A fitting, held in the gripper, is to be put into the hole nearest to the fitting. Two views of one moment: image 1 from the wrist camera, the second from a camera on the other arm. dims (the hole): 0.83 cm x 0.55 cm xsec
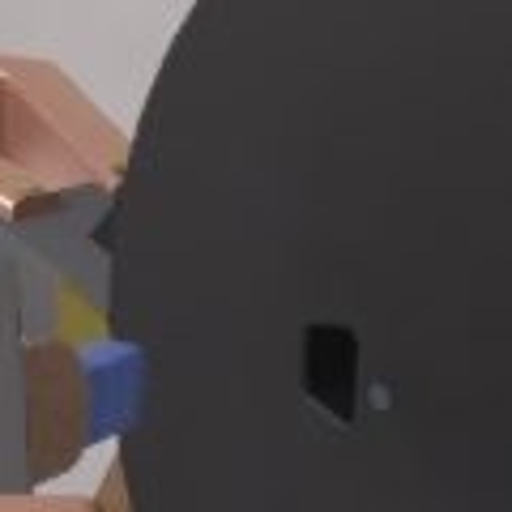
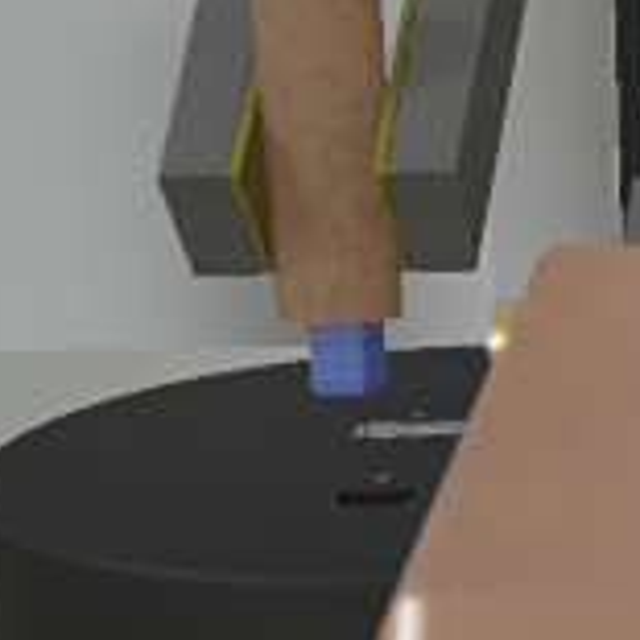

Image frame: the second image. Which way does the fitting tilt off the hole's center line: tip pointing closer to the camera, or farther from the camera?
Closer
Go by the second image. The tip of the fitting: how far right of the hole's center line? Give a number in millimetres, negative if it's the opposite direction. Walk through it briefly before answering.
Tip at x=346, y=389, hole at x=375, y=497
Gap along the axis ≈ 13.6 mm
Pushed straight in, it lands at x=357, y=522
Its miss has a component of 19.9 px left
Scale that way ≈ 10.03 px/mm
Offset = 19.9 / 10.03 = 2.0 mm
So: -2.0
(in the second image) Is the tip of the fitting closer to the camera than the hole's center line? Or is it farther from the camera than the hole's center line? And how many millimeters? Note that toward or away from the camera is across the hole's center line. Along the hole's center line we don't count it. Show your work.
The second image: tip at x=346, y=389, hole at x=375, y=497
The first image: tip at x=122, y=377, hole at x=327, y=370
Let g be the gap along the axis, d the offset away from the second image's camera, and s the offset to the right in the second image
s ≈ -2.0 mm
In the second image it looks 10.7 mm out along the axis: 0.96 g + 0.27 d = 10.7
In the first image it looks 15.0 mm out along the axis: 0.75 g - 0.6 d + 0.29 s = 15.0
Solving: g = 13.7 mm, d = -8.9 mm
So: 8.9 mm closer
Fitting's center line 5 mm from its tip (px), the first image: x=76, y=396
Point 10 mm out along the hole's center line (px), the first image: x=237, y=408
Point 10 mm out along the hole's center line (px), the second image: x=367, y=403
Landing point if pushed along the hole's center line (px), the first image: x=245, y=328
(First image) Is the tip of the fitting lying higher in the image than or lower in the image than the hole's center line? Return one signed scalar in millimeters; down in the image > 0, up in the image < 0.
-5.6
